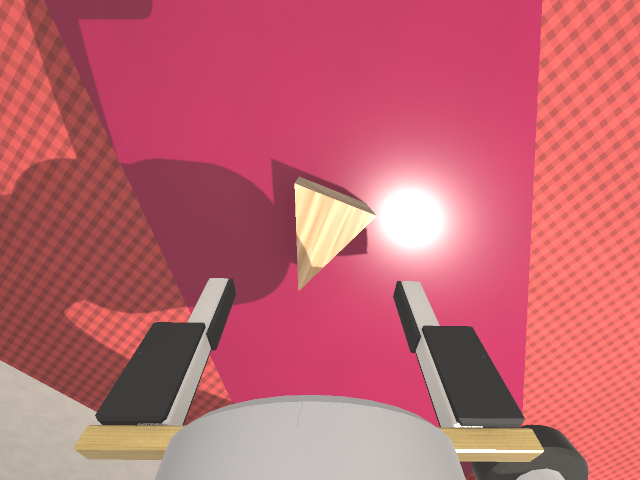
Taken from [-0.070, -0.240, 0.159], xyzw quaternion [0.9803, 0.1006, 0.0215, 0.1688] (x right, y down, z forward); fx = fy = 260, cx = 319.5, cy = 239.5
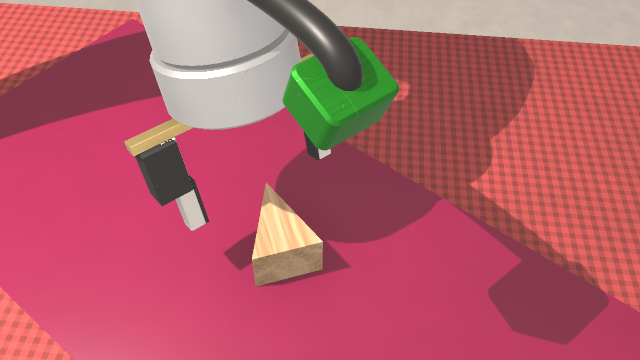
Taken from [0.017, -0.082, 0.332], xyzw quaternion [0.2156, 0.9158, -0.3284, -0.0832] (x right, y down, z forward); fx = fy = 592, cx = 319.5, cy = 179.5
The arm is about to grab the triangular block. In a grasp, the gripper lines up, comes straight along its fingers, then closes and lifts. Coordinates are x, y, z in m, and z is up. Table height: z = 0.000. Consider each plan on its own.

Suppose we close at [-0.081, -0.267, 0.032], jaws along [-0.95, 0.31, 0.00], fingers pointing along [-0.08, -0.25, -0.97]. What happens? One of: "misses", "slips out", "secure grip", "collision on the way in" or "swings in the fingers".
collision on the way in

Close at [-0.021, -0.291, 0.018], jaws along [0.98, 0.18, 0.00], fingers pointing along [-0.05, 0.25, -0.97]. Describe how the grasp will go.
A finger hits the triangular block on the way in.

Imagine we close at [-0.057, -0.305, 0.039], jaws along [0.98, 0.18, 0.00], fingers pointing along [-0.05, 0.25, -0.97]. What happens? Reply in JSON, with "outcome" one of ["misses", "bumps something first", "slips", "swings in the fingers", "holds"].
{"outcome": "misses"}
